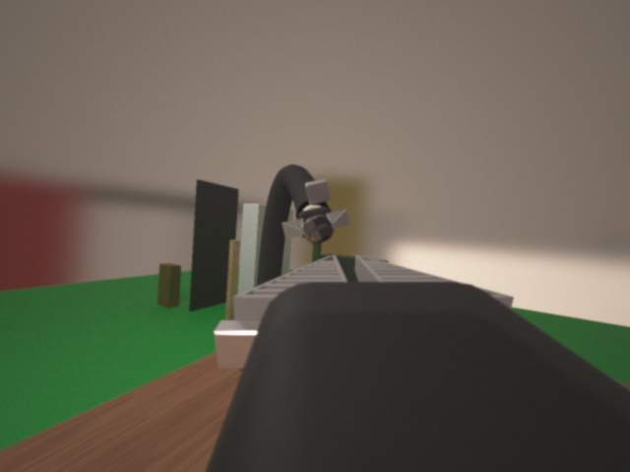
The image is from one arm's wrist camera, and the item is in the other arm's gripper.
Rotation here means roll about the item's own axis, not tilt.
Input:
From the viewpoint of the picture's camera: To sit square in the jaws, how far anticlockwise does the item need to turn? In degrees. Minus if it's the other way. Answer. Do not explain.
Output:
-14
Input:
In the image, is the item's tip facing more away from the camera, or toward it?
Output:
toward
